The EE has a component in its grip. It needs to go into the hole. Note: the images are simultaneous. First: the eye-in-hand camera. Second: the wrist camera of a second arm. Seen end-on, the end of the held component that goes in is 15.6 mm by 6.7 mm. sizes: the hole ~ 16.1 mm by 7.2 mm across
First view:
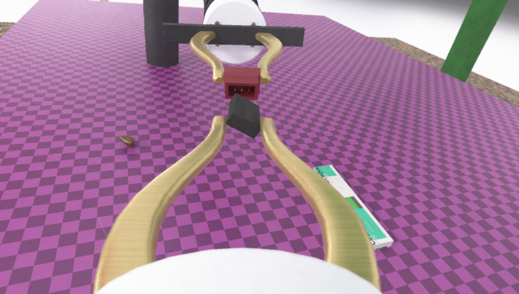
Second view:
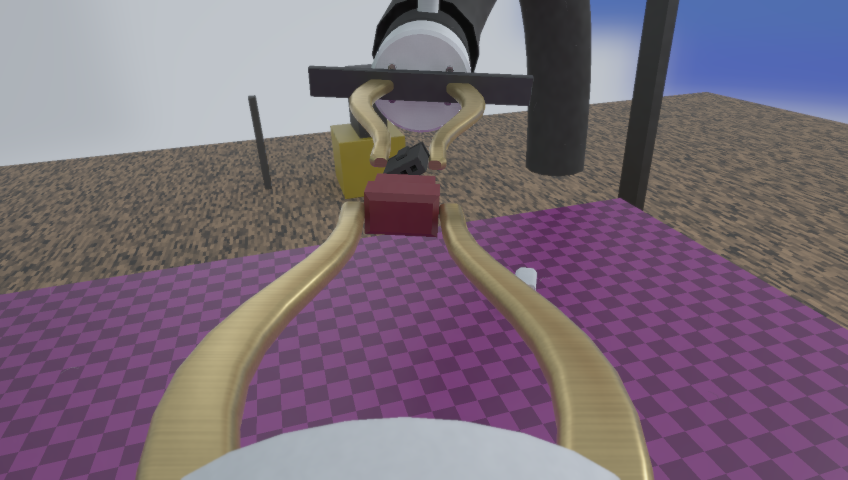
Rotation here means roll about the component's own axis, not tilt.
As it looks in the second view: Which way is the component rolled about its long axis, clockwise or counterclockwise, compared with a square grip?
counterclockwise

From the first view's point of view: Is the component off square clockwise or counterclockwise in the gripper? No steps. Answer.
clockwise

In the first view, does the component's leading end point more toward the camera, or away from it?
away

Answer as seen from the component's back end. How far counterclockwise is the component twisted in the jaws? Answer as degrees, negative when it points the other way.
-31

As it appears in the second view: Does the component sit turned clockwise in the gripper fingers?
no
